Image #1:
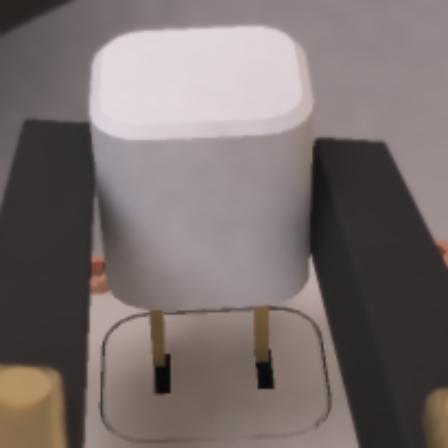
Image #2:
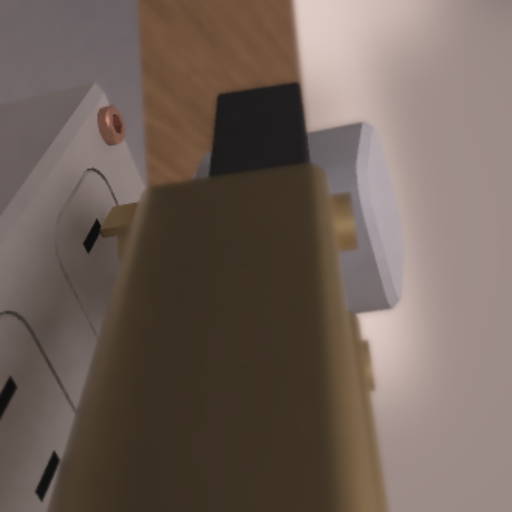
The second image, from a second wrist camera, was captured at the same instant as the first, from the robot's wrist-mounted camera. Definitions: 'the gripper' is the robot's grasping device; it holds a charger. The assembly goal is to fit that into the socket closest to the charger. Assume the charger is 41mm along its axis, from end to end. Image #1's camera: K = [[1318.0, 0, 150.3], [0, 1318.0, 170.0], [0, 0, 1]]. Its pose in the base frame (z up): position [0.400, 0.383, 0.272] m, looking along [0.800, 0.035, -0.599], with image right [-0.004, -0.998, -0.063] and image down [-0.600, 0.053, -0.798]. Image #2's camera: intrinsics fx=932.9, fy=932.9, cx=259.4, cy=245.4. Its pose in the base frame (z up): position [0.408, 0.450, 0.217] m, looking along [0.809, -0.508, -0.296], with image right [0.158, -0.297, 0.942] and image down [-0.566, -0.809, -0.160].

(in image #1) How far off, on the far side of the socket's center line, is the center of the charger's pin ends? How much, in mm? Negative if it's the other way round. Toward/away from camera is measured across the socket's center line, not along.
+3
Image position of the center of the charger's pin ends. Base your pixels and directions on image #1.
(210, 348)
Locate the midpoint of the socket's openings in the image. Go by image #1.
(213, 371)
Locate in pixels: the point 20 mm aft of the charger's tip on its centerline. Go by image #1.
(205, 224)
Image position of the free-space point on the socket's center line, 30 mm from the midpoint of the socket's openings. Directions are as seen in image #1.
(203, 179)
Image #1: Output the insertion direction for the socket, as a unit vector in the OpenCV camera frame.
[0.06, 0.80, 0.60]
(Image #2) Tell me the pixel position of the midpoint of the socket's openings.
(109, 270)
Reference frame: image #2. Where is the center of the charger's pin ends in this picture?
(121, 257)
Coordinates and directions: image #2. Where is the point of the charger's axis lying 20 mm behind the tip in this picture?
(245, 236)
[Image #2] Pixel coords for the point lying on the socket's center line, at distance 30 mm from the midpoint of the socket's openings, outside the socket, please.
(300, 238)
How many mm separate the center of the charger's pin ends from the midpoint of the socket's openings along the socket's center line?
1 mm
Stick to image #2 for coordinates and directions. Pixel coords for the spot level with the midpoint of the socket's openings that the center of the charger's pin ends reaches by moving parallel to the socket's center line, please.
(113, 258)
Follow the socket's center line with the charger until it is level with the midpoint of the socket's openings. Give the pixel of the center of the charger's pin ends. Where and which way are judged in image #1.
(210, 355)
